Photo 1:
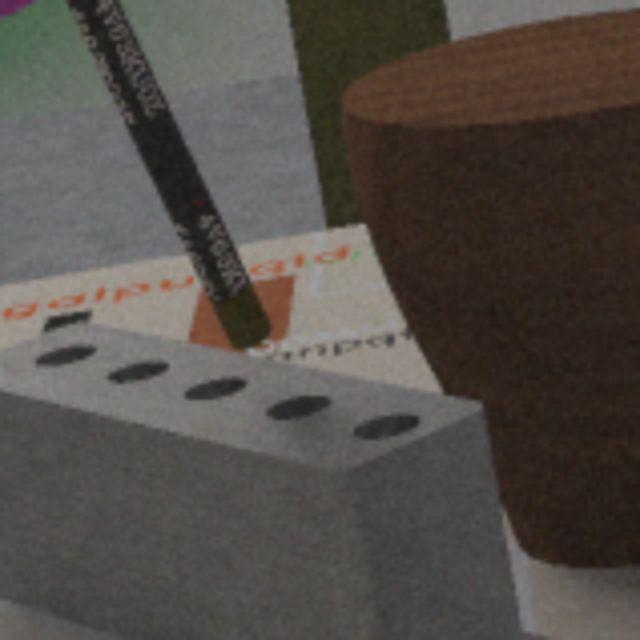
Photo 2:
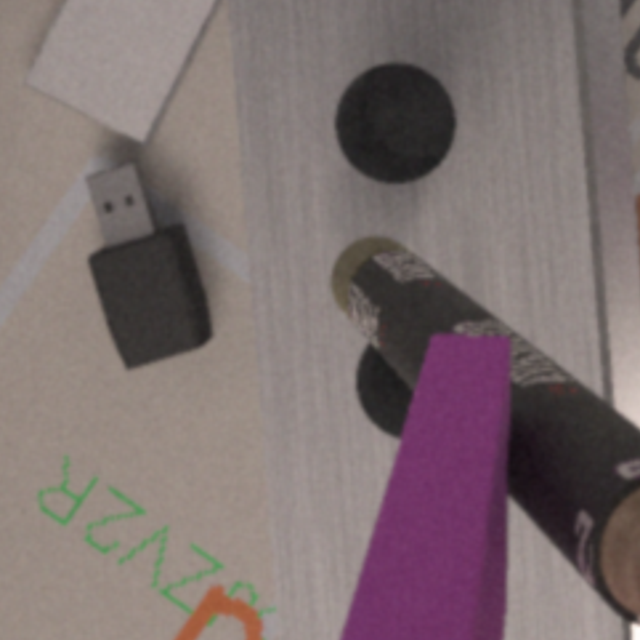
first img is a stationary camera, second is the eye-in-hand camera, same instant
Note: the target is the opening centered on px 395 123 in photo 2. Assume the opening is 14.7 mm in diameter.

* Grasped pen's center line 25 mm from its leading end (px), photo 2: (410, 313)
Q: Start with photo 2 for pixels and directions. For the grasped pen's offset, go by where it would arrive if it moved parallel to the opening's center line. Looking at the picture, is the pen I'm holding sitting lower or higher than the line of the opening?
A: lower
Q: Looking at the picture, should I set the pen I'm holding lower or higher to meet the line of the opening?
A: higher
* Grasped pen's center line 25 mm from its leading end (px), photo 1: (209, 247)
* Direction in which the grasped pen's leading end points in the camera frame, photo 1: [0.32, 0.88, 0.36]
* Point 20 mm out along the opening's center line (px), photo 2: (377, 138)
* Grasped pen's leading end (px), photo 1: (253, 339)
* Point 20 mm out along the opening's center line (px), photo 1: (283, 322)
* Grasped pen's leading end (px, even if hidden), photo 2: (373, 278)
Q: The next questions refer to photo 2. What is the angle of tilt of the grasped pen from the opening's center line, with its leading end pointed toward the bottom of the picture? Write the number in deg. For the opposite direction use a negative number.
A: 0.4
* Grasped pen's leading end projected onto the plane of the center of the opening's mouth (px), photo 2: (385, 261)
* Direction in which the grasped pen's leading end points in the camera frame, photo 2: [-0.28, 0.01, 0.96]
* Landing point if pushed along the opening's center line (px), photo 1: (263, 393)
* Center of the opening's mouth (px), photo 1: (298, 407)
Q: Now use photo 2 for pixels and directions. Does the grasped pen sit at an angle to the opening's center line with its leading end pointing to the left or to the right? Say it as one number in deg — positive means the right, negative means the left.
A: -15.4
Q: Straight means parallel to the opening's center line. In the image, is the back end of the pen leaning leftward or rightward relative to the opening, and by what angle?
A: Rightward, 15.4°
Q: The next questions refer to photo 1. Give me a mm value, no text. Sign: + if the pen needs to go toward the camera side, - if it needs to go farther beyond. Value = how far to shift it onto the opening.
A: 15
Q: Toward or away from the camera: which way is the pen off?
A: Away from the camera
